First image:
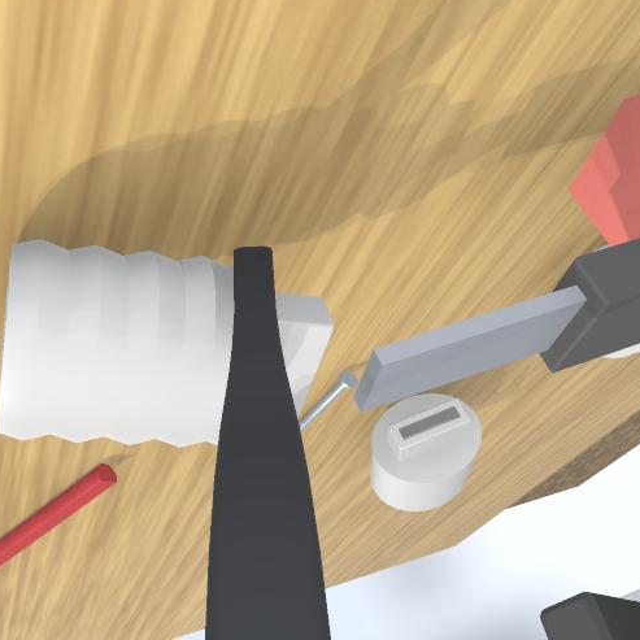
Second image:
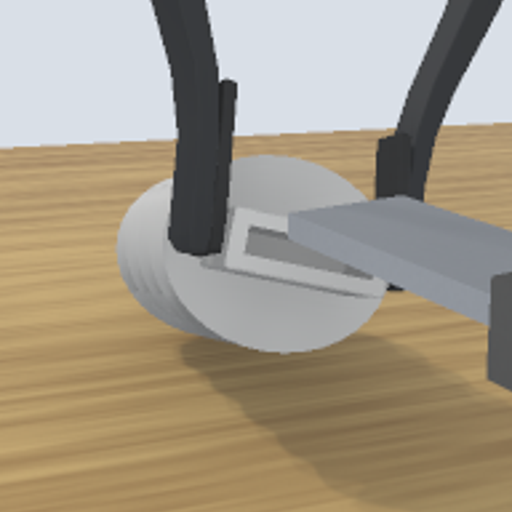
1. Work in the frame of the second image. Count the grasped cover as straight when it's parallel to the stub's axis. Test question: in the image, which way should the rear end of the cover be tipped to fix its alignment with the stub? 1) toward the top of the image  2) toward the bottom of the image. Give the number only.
1

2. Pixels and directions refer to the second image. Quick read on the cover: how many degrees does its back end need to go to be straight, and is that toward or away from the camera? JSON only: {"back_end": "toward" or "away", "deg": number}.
{"back_end": "toward", "deg": 19}

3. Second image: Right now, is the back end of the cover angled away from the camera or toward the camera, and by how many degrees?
Away from the camera, 19 degrees

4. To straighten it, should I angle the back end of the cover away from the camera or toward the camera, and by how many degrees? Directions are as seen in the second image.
Toward the camera, 19 degrees

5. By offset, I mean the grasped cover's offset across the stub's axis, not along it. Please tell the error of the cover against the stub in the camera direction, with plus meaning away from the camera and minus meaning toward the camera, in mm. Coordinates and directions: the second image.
+3.4 mm

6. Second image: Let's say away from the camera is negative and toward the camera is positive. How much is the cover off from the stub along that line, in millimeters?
-3.4 mm

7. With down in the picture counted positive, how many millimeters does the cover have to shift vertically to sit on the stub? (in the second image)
-6.9 mm

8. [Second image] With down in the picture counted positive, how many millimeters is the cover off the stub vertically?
6.9 mm

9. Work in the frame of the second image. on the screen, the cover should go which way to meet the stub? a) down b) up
b
